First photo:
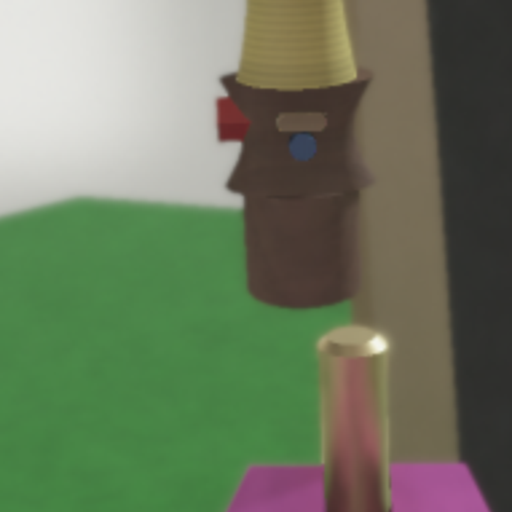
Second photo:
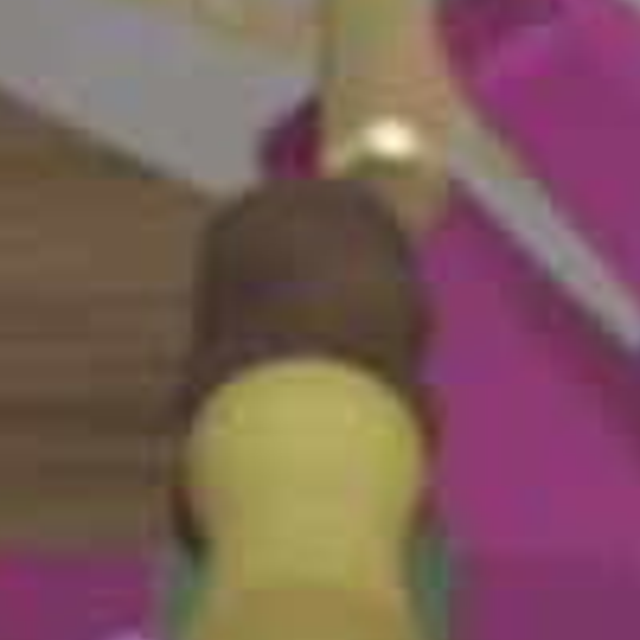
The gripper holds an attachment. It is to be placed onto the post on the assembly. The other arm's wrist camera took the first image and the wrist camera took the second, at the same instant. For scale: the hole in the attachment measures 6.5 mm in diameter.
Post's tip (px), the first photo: (351, 335)
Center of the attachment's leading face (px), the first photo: (304, 289)
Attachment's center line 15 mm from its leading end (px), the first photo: (298, 125)
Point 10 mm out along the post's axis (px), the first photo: (348, 229)
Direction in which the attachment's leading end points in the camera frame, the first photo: [0.02, 0.93, 0.38]
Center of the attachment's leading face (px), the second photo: (306, 268)
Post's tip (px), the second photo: (383, 192)
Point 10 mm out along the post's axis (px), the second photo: (386, 285)
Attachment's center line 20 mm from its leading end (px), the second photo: (304, 475)
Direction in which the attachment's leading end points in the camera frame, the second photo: [-0.03, -0.44, 0.90]
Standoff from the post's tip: 4 mm
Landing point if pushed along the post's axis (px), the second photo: (306, 229)
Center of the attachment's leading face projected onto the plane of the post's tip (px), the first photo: (306, 333)

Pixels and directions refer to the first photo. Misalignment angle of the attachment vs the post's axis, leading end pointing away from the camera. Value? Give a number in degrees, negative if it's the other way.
0
